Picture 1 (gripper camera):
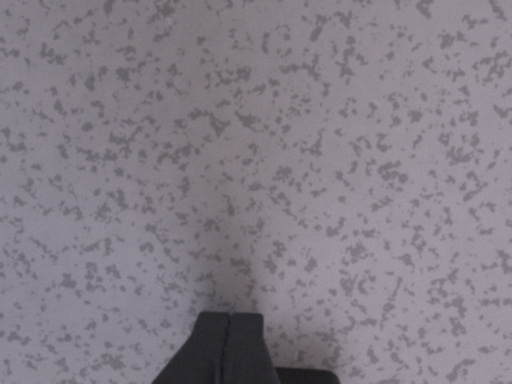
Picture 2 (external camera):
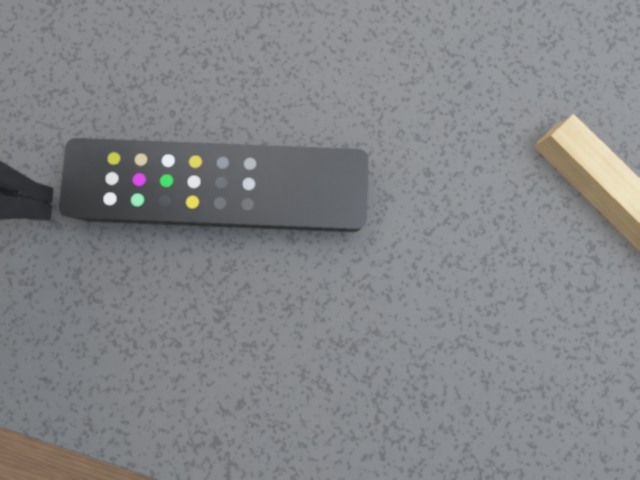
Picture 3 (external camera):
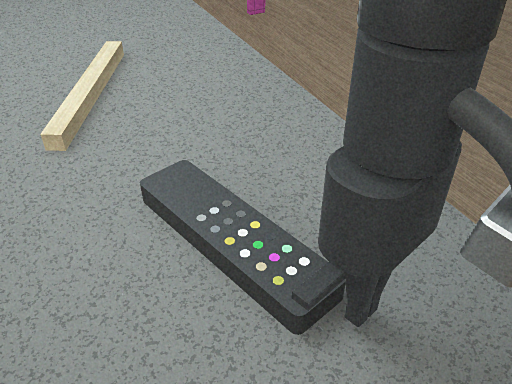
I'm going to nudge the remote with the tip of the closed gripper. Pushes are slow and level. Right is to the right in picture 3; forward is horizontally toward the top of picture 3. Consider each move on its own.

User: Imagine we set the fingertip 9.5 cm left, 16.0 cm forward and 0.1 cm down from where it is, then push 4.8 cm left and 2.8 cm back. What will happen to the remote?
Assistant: It slides, and turns counterclockwise by about 20° (seen from above).

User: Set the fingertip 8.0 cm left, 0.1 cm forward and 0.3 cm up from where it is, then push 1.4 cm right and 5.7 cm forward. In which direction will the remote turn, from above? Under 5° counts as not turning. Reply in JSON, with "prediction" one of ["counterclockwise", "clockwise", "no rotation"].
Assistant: {"prediction": "counterclockwise"}

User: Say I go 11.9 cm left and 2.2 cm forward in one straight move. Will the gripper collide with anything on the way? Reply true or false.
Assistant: true

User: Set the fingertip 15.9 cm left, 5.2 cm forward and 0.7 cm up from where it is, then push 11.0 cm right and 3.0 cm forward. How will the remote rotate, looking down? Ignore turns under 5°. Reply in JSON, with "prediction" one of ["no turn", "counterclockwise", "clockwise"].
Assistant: {"prediction": "clockwise"}

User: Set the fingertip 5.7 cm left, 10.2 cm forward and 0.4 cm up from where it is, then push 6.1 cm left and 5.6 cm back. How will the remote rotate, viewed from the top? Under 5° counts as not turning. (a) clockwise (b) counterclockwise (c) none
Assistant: b

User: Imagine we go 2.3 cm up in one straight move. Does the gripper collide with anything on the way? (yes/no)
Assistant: no

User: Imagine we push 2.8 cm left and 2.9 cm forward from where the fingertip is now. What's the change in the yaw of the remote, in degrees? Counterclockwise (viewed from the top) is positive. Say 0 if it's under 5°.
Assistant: 0

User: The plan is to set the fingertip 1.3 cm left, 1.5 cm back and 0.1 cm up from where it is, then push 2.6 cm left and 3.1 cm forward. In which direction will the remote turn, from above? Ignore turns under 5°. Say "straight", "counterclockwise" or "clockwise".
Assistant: straight

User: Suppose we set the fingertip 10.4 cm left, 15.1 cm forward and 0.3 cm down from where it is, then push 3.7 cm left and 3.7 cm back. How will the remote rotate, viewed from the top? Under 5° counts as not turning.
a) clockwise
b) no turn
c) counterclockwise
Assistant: c

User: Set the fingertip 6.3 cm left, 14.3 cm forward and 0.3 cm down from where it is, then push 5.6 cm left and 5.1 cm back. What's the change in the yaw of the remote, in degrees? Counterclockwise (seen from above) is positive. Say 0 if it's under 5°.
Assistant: 26

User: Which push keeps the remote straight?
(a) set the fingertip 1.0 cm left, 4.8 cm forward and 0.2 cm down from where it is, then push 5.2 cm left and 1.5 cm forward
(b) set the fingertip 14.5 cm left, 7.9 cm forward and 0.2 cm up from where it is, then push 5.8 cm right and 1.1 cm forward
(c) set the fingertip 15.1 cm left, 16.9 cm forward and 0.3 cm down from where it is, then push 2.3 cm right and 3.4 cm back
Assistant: (c)

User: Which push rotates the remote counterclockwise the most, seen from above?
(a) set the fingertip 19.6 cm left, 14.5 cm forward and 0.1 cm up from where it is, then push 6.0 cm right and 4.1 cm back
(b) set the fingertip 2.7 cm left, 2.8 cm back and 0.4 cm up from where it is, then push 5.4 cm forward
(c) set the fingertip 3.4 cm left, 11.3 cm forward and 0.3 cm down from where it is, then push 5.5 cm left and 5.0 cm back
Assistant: (b)

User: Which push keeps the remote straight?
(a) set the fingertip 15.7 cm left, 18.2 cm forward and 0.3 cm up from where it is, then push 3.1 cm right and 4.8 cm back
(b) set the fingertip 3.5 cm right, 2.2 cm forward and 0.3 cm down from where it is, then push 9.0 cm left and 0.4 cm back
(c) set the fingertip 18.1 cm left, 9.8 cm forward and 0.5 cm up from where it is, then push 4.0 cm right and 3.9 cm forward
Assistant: (a)
